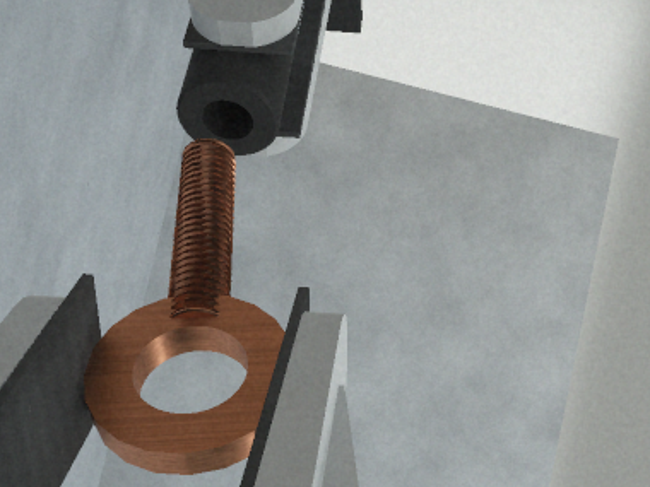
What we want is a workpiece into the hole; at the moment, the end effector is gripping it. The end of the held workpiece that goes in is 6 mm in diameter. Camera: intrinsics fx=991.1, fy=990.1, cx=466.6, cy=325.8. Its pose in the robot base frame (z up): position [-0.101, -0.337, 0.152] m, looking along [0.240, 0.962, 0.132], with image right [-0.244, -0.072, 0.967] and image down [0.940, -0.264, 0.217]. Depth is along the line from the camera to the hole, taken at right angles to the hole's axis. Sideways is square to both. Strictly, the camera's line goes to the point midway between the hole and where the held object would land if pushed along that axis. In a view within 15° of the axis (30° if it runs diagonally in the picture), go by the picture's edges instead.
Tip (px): (209, 157)
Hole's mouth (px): (227, 120)
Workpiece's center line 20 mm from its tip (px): (200, 287)
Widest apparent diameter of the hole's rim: 53 px
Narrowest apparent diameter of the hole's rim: 37 px
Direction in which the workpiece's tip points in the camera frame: [-0.12, -0.75, 0.65]
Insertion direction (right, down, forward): [0.02, -0.79, 0.61]
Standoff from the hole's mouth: 12.3 mm
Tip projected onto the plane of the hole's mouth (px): (227, 86)
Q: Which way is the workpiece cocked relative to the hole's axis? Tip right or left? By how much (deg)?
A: 6° left
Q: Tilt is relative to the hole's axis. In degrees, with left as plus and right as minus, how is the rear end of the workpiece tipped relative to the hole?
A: -6°
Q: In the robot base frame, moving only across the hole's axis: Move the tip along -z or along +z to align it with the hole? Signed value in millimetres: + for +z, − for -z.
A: +0.3
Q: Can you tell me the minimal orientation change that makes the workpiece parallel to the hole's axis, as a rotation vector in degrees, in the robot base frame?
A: [5, 5, 5]
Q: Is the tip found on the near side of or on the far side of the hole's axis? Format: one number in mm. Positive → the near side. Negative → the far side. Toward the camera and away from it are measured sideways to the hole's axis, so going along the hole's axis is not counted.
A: +5.2
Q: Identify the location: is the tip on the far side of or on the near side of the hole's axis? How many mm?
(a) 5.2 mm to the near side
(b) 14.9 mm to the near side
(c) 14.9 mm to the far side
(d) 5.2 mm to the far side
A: a
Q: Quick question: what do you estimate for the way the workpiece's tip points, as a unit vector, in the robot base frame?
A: [-0.52, 0.83, -0.20]
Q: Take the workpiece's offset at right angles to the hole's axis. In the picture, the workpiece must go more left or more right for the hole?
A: More right
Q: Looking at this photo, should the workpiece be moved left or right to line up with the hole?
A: It should be moved right.
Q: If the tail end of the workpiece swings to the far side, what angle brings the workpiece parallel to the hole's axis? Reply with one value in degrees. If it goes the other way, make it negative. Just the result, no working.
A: +6
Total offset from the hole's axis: 5.3 mm
